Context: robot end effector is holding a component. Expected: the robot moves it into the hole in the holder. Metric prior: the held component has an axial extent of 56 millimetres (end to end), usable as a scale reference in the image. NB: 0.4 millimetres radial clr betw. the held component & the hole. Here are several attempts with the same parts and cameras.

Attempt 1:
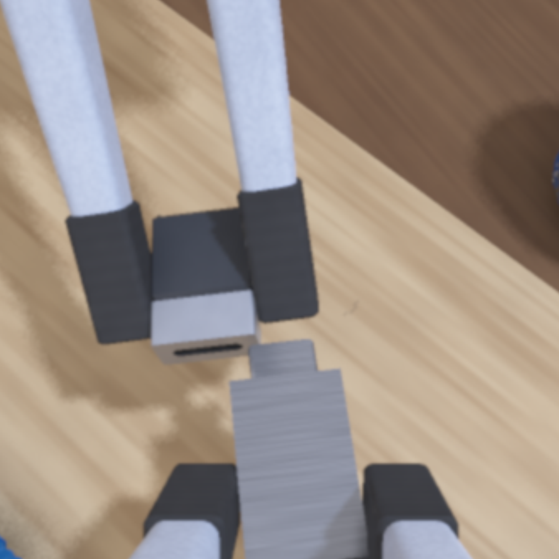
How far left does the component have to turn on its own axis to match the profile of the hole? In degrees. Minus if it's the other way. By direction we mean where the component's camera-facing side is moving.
6

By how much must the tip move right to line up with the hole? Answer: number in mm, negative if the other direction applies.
-11.1

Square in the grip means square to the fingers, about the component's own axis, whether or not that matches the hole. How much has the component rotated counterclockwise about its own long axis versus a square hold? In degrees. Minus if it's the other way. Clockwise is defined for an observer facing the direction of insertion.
0

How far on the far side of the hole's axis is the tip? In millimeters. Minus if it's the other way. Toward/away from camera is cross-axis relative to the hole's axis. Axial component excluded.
-2.5

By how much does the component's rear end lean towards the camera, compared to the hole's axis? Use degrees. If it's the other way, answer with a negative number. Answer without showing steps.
1
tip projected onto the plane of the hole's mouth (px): (280, 339)

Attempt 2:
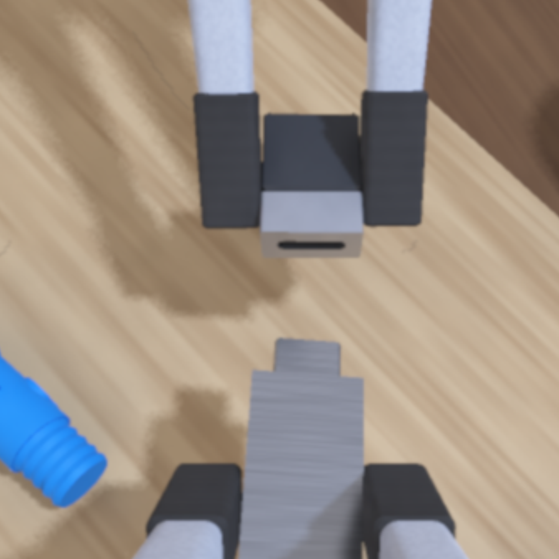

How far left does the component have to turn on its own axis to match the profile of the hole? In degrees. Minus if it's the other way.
5

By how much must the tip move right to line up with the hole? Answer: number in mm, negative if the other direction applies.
0.5

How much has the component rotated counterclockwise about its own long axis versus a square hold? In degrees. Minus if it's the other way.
-5

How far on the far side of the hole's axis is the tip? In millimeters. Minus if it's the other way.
1.3

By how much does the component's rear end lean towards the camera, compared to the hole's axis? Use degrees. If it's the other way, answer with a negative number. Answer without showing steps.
0
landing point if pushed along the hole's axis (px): (308, 249)

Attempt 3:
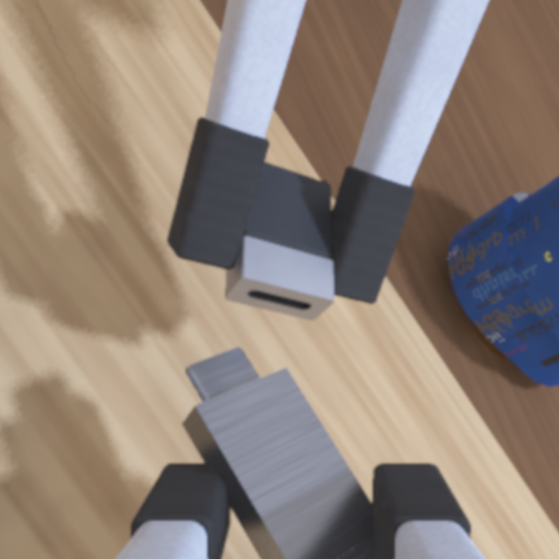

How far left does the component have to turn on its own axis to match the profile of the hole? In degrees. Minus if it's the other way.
0

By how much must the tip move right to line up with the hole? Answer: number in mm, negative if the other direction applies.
9.8

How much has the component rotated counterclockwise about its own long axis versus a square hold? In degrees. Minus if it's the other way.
-30

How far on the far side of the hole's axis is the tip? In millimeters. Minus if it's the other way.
-3.2

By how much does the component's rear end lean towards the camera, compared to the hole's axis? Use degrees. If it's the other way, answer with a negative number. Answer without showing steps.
-7
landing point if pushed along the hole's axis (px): (216, 287)

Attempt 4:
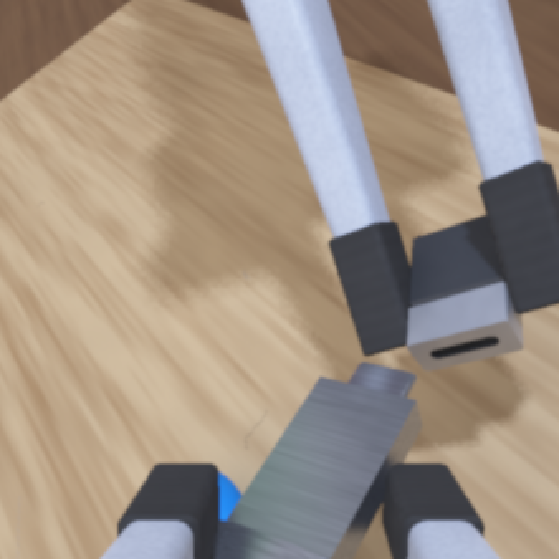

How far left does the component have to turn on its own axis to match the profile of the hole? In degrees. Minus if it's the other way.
15

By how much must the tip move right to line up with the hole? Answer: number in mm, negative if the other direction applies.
11.3

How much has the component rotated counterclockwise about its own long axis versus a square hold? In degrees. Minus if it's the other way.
17

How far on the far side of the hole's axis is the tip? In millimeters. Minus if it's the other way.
3.7

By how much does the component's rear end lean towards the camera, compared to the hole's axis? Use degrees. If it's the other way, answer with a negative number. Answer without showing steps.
4
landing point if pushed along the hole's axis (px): (389, 359)

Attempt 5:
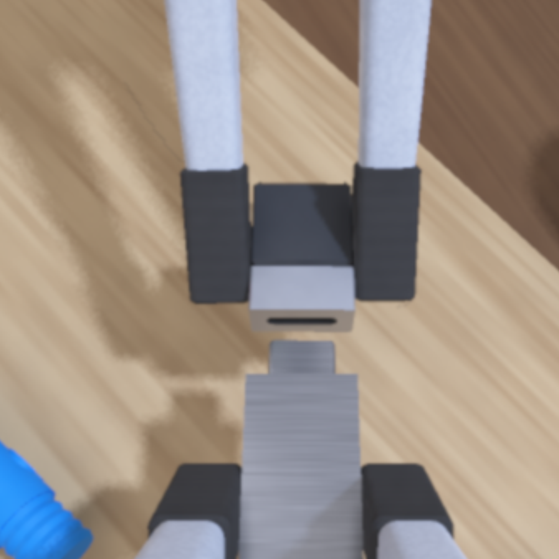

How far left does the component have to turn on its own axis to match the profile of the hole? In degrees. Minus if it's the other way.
0

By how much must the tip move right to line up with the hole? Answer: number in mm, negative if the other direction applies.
0.0

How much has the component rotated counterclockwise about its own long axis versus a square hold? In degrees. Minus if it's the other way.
0

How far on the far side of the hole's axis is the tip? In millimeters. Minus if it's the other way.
0.0

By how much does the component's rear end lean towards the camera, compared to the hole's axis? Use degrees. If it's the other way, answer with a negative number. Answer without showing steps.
0
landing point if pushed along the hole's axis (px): (301, 321)

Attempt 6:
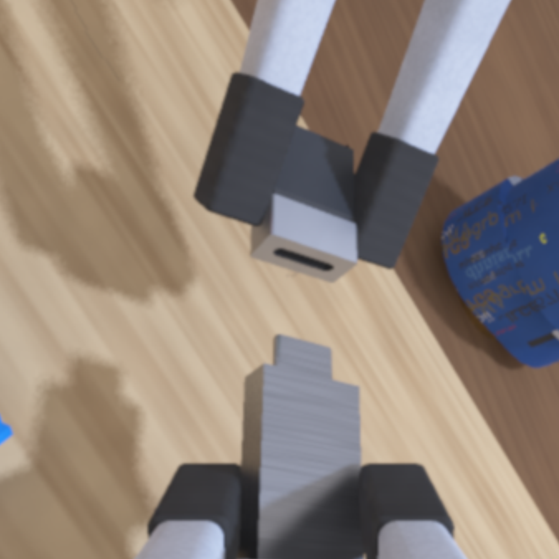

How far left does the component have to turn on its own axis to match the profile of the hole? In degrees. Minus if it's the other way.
0

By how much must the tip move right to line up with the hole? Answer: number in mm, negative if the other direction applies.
0.1

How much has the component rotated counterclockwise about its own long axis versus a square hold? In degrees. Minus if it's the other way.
-31

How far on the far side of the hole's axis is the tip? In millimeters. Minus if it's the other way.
0.2

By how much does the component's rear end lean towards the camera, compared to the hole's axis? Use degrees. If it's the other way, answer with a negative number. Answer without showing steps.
0
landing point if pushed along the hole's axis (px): (303, 260)

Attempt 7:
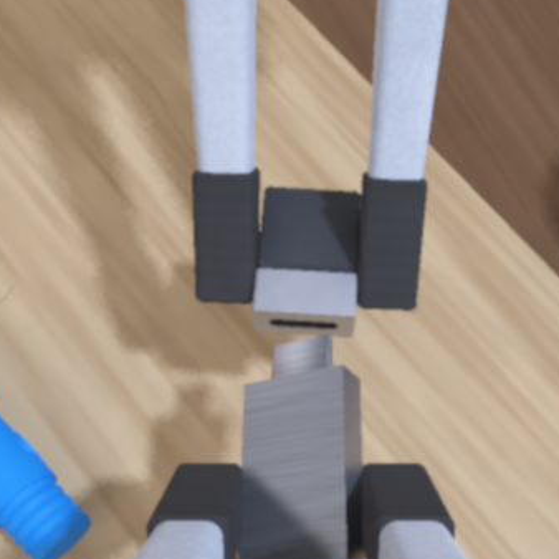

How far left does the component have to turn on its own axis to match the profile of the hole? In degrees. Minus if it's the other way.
-28

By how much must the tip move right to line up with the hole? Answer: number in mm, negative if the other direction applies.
0.1

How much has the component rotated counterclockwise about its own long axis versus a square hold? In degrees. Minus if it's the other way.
28

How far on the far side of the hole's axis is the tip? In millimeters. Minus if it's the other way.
-2.4

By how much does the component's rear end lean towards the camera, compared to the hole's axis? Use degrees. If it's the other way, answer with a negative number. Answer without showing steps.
0
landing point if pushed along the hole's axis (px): (303, 317)

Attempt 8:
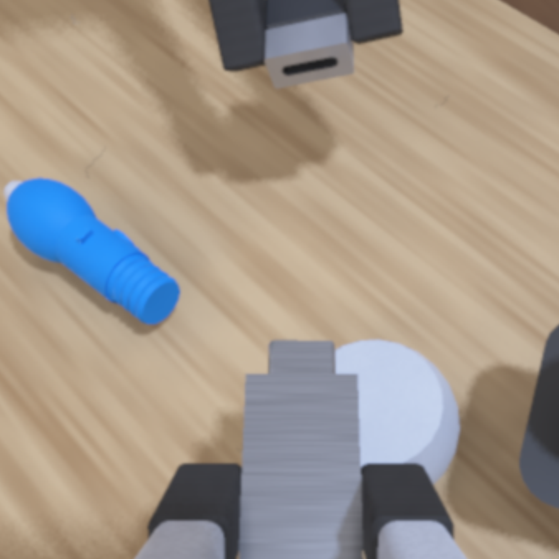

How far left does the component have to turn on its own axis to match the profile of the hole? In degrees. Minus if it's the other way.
15

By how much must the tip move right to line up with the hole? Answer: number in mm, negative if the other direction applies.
1.1

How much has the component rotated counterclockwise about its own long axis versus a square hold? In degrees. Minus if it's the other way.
0

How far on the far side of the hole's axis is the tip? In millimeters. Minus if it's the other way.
-3.5

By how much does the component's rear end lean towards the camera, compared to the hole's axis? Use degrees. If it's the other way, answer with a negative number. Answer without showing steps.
0
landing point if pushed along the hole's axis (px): (303, 51)
